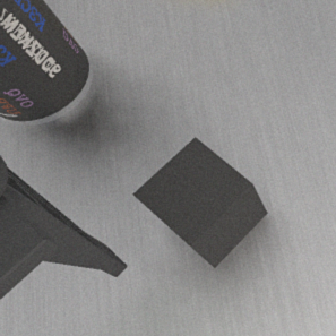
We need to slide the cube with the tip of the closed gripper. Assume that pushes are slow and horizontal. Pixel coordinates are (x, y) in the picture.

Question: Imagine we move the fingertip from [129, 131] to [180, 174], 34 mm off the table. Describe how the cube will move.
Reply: It slides along with almost no turn.
